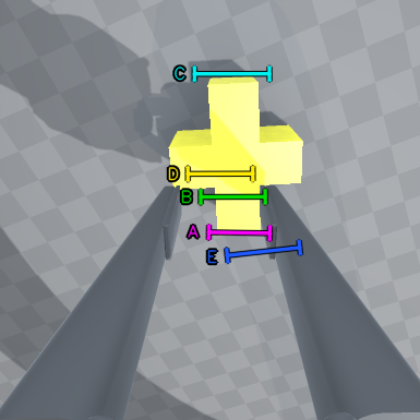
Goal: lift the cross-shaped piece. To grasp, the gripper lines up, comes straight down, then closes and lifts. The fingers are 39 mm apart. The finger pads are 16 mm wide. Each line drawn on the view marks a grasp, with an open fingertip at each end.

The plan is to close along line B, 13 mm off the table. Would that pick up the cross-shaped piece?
Yes
